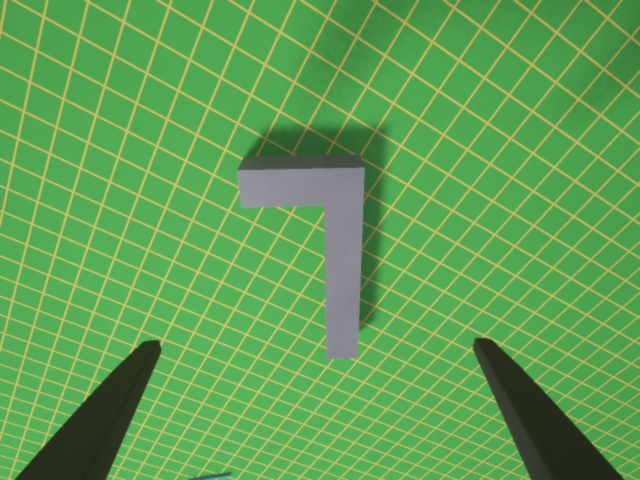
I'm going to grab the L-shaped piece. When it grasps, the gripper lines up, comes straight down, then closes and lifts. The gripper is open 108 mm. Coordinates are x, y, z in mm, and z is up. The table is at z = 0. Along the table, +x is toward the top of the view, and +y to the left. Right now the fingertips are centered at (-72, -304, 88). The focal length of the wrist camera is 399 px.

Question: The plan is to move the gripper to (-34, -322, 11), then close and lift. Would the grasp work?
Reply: No.

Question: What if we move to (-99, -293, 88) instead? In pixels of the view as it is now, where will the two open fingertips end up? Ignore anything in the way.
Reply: (145, 399) and (431, 396)

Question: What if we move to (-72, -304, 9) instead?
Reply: (212, 236) and (420, 235)

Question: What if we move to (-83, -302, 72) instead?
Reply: (175, 338) and (449, 336)

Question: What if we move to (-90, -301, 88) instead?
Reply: (161, 381) and (456, 379)
